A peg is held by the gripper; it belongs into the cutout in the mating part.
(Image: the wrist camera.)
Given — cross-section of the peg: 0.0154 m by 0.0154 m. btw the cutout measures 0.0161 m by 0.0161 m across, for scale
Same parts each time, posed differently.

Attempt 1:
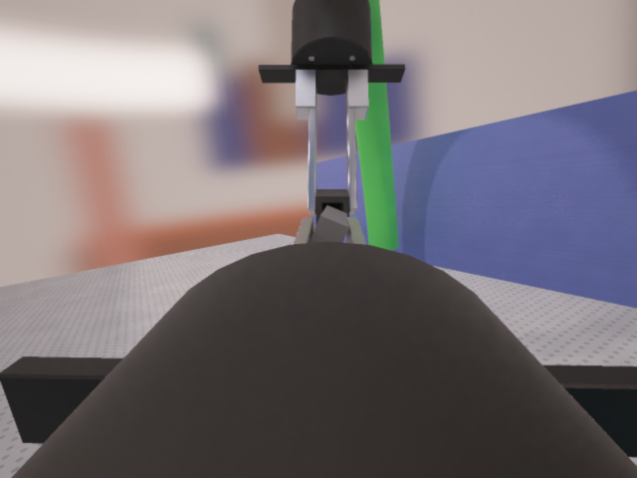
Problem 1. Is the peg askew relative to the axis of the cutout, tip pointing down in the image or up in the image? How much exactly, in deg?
down, 8°
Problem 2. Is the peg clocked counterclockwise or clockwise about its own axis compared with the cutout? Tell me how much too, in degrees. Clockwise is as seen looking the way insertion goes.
clockwise, 22°
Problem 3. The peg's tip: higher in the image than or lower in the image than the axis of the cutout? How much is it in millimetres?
lower, 2.0 mm

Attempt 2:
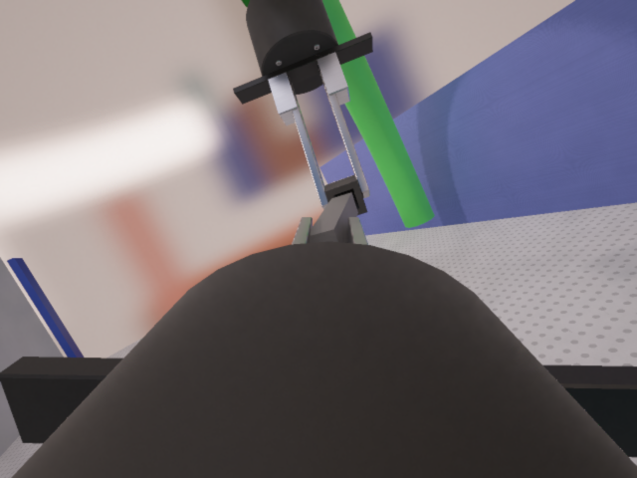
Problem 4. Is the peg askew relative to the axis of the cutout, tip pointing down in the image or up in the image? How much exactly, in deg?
up, 4°
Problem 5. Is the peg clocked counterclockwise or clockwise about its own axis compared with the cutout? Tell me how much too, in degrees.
0°
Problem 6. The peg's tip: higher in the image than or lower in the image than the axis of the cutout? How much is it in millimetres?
lower, 0.5 mm
